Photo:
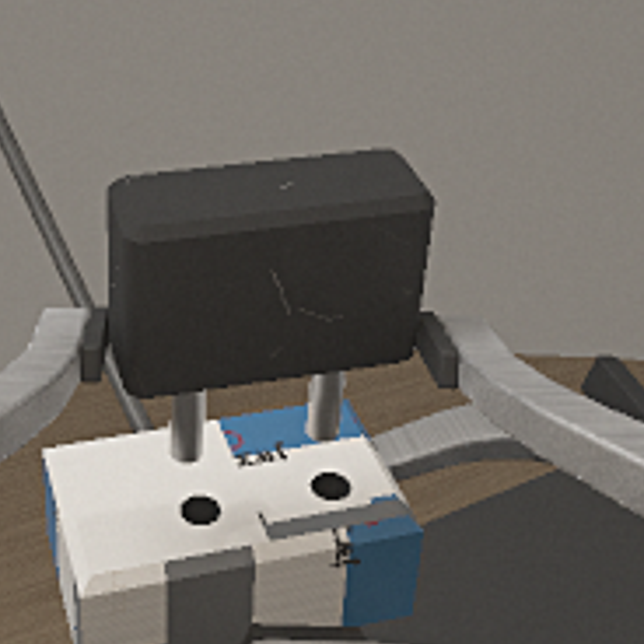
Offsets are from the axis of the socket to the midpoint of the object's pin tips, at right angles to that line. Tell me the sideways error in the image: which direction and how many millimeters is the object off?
Left, 1.9 mm

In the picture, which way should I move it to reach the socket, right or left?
right

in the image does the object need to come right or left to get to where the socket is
right

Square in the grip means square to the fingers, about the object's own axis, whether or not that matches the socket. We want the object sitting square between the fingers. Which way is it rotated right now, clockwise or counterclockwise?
Right now it's rotated counterclockwise, by 14°.
